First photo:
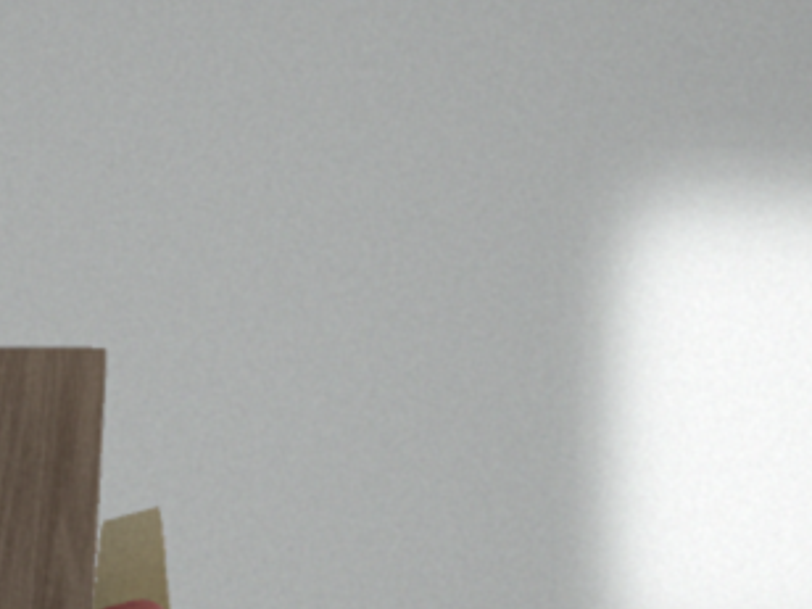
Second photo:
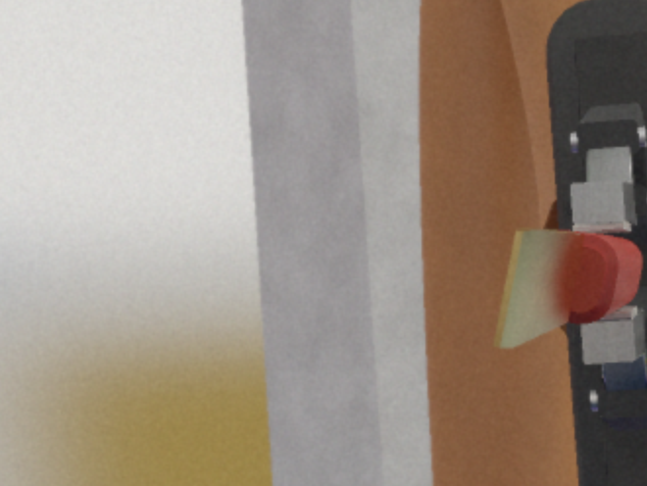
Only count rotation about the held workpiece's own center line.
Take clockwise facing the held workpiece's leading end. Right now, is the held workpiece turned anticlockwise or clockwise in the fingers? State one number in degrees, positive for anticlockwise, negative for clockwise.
-16
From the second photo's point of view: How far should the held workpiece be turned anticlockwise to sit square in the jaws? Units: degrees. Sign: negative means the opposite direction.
16
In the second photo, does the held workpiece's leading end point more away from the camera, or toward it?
Toward
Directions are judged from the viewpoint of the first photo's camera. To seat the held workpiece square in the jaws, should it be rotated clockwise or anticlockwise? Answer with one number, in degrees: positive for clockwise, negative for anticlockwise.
16
